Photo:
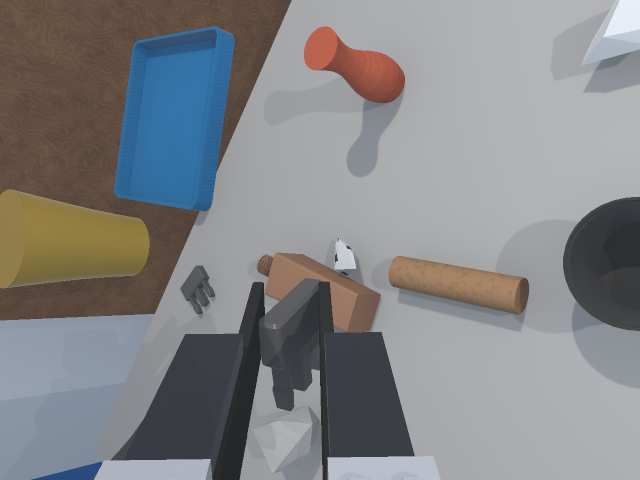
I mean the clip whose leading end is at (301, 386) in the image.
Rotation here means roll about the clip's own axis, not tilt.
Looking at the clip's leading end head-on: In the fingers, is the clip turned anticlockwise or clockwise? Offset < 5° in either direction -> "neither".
anticlockwise
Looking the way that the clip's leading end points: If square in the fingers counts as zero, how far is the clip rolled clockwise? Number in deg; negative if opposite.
27
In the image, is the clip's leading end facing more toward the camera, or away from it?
away
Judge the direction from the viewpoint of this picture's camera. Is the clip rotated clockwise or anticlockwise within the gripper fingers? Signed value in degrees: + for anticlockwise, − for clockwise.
-27
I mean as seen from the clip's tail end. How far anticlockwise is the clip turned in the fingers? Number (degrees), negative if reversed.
-27
